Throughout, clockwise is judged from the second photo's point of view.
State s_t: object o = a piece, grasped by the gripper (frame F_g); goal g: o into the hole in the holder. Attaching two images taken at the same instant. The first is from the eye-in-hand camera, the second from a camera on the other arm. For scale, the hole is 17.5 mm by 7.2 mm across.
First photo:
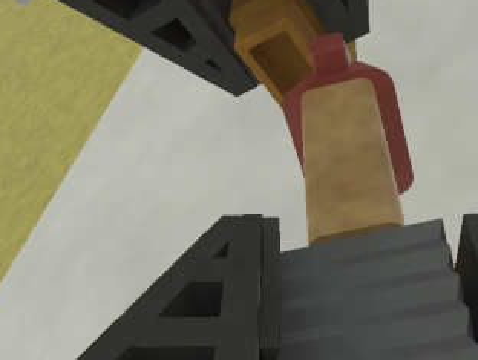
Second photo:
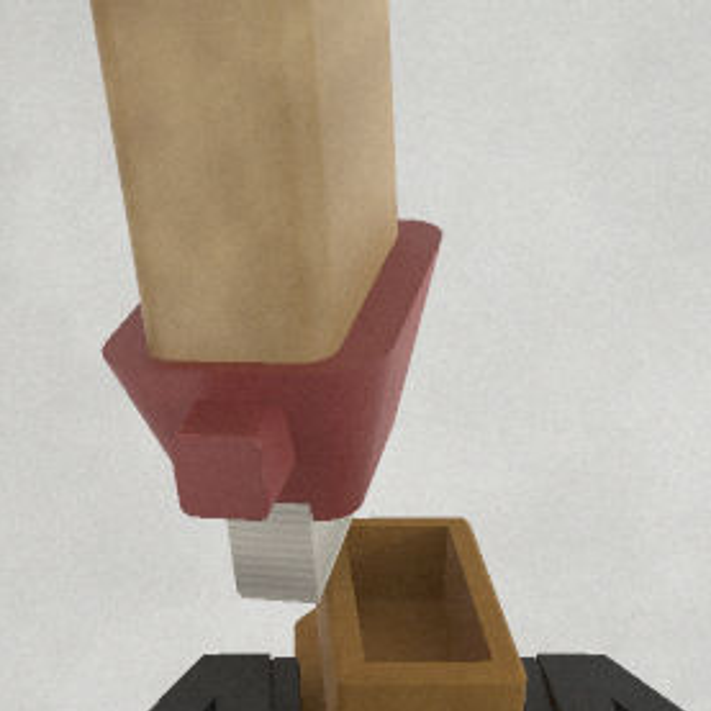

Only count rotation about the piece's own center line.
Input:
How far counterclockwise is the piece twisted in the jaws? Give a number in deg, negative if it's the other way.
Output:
+15

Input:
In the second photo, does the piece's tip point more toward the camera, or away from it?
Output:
Away

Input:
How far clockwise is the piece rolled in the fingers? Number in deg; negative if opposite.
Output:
-15
